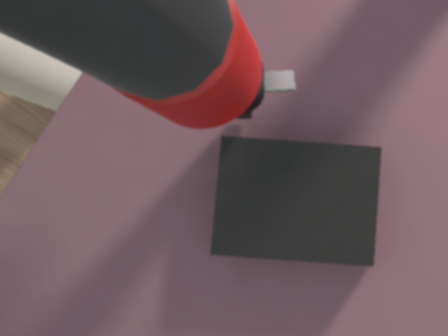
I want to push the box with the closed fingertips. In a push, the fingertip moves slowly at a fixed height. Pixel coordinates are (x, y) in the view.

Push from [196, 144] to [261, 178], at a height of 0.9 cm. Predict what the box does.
It slides along with almost no turn.
